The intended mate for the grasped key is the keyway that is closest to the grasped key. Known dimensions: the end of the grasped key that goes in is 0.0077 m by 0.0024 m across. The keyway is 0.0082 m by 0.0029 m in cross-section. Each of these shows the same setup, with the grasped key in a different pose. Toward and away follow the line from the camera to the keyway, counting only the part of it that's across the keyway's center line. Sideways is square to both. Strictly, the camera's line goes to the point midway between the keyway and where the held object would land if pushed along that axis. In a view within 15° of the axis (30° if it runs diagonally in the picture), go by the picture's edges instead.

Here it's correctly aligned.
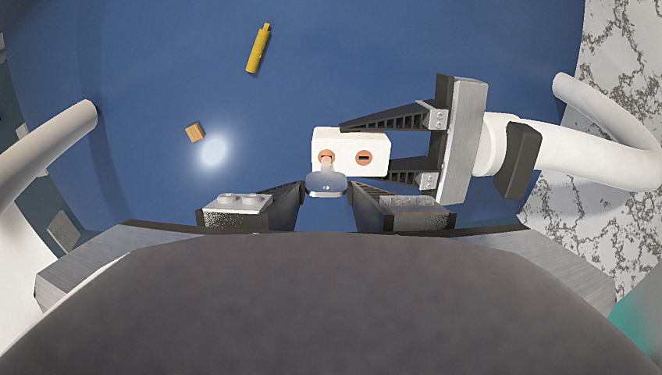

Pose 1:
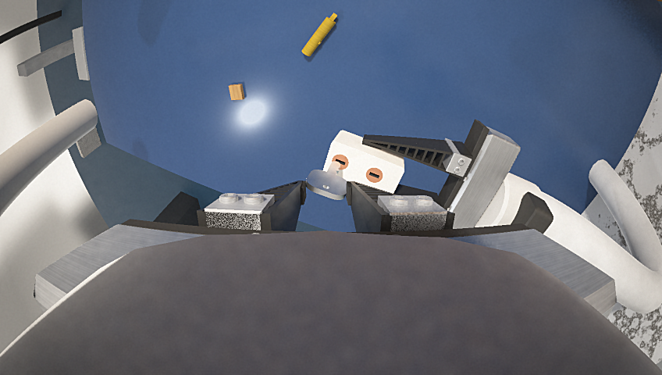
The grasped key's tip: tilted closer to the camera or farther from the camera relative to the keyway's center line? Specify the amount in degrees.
7.0° farther
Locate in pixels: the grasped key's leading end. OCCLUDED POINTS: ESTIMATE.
x=337, y=163

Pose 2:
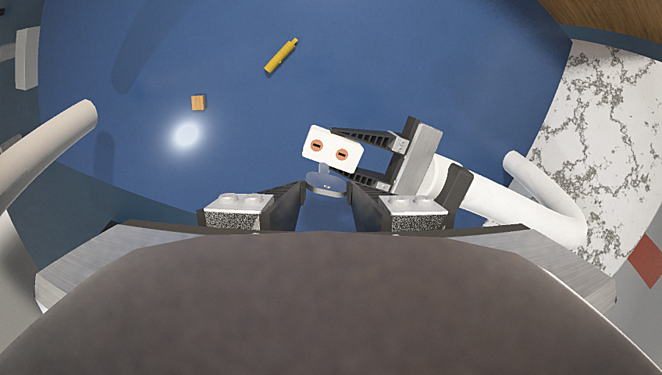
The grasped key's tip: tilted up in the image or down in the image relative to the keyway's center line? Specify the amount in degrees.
0.0°
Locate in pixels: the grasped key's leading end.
x=323, y=164

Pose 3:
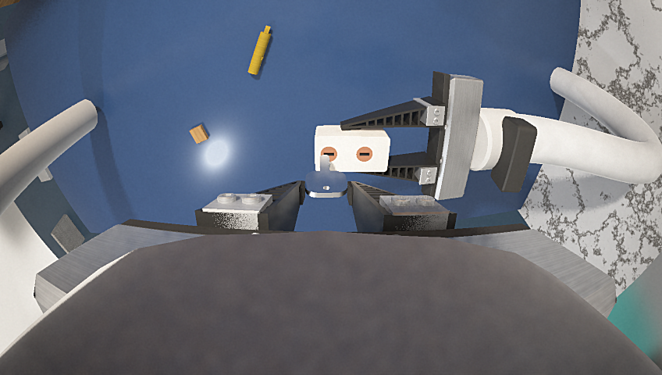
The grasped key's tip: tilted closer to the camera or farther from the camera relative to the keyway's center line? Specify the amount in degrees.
1.6° closer
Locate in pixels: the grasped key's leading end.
x=324, y=155

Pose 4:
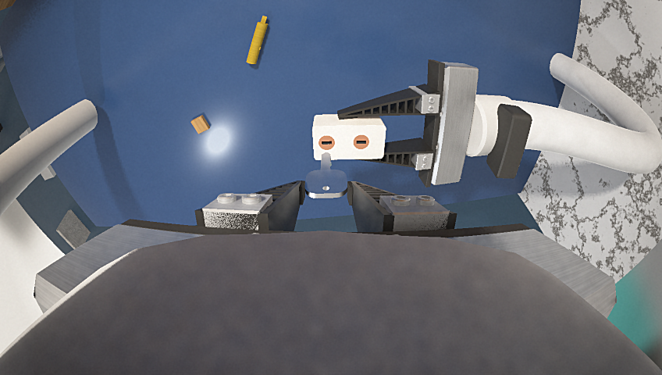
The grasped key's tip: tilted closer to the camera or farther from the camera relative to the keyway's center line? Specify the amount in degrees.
0.1° closer
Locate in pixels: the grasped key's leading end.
x=326, y=153

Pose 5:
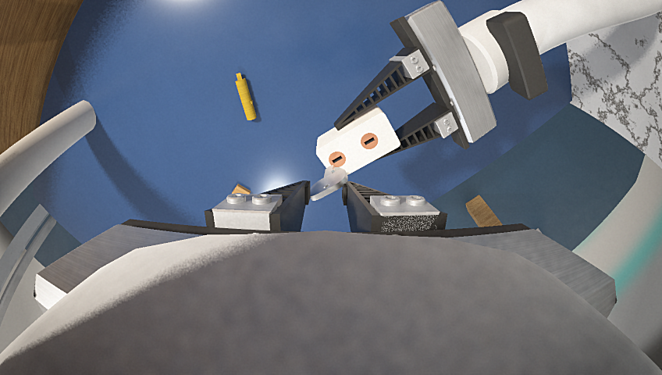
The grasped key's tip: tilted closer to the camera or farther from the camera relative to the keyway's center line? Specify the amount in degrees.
11.1° farther
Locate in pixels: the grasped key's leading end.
x=330, y=167

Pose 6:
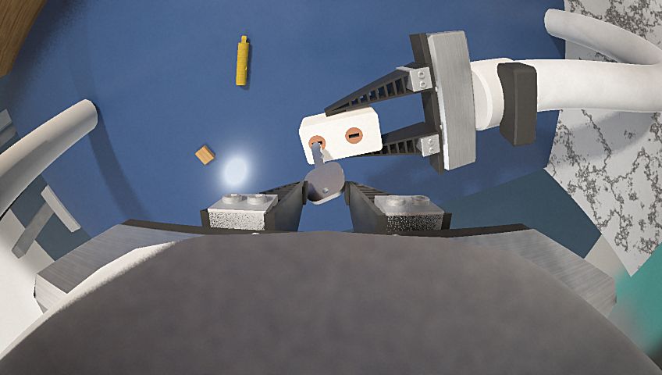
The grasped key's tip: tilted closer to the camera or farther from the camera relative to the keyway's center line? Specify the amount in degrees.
16.4° closer
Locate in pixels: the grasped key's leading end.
x=315, y=143

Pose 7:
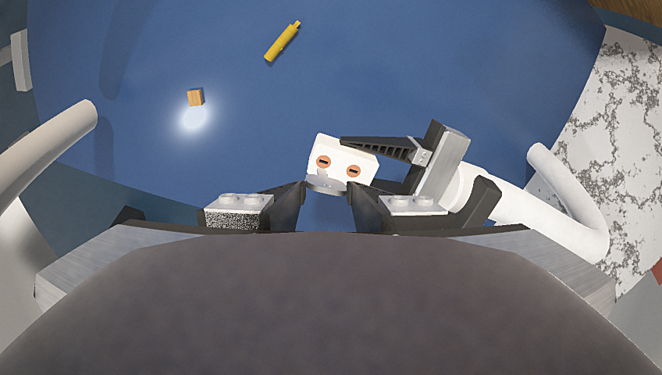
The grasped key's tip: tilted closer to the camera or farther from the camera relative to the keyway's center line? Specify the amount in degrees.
13.9° farther
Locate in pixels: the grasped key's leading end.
x=321, y=169
